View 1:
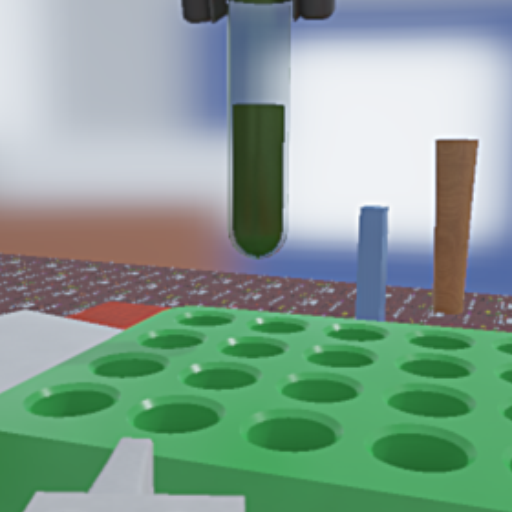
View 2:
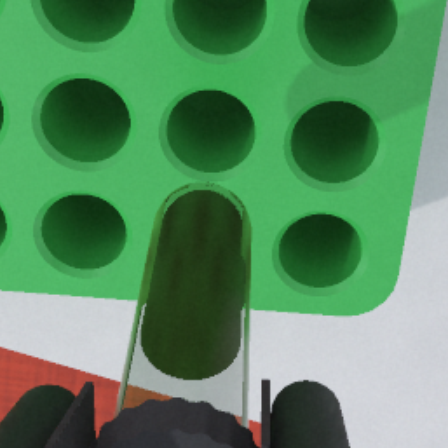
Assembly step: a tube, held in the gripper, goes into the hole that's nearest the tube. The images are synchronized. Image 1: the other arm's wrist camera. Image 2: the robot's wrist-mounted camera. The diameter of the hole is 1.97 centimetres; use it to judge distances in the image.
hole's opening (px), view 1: [252, 346]
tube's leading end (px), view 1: [257, 258]
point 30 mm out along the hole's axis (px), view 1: [253, 251]
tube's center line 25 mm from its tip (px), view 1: [258, 177]
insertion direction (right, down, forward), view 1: [-0.01, 0.99, 0.16]
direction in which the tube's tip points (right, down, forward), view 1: [-0.01, 0.99, 0.16]
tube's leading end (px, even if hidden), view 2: [204, 209]
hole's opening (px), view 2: [210, 134]
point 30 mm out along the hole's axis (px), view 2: [203, 192]
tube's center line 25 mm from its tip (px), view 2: [197, 271]
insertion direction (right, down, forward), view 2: [-0.02, -0.46, 0.89]
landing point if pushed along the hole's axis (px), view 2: [210, 156]
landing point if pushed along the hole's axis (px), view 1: [256, 342]

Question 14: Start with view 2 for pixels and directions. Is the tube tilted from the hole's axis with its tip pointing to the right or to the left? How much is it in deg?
0 deg

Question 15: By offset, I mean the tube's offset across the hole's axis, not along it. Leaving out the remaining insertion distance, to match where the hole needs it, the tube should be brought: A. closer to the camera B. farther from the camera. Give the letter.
A

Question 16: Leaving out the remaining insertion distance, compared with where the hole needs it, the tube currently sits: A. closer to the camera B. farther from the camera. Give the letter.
B

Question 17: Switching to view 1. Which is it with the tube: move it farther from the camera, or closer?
Move it closer to the camera, 5 mm.
